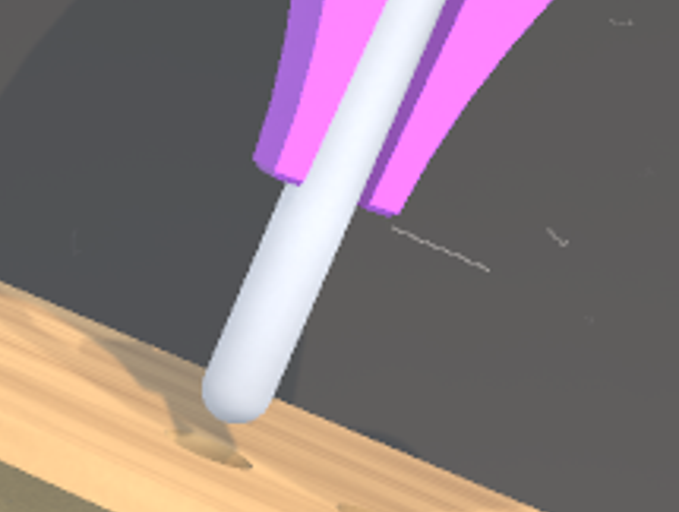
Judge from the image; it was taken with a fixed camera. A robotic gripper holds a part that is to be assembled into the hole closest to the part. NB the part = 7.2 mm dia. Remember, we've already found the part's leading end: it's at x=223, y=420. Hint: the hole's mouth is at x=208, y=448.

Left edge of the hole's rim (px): x=164, y=431
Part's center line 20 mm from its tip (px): x=300, y=242
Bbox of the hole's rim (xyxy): [164, 429, 252, 469]
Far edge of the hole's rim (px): x=211, y=440
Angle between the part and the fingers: 0 degrees
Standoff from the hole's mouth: 3.4 mm
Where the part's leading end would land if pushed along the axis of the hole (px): x=211, y=449
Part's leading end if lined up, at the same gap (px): x=220, y=419
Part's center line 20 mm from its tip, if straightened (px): x=300, y=242
